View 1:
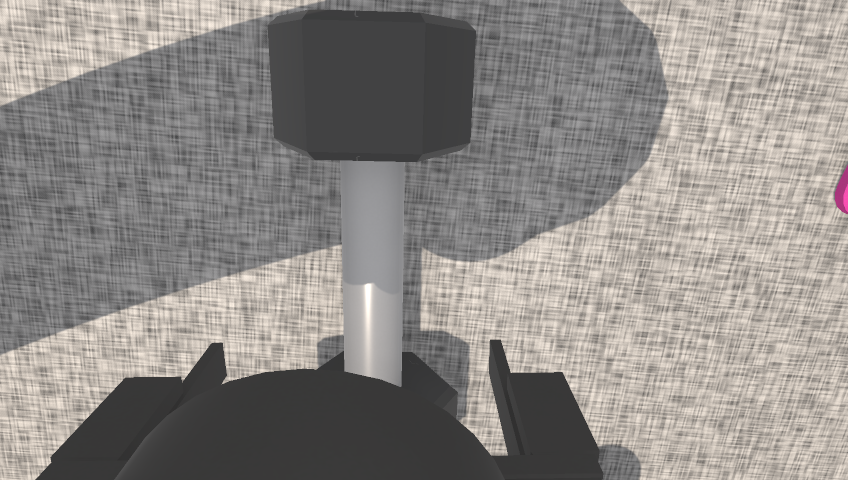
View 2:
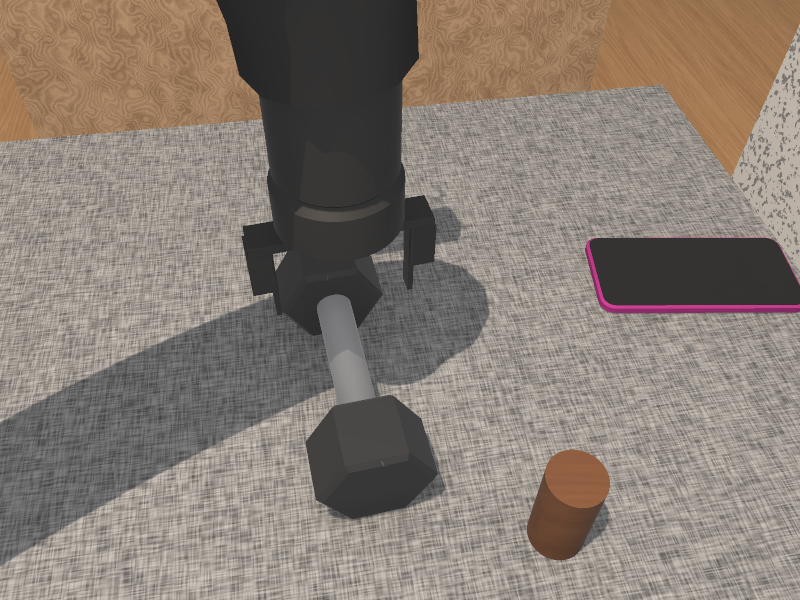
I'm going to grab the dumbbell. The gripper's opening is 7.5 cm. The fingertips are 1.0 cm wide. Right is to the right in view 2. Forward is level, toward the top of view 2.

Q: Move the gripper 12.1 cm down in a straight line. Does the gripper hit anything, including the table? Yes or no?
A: Yes
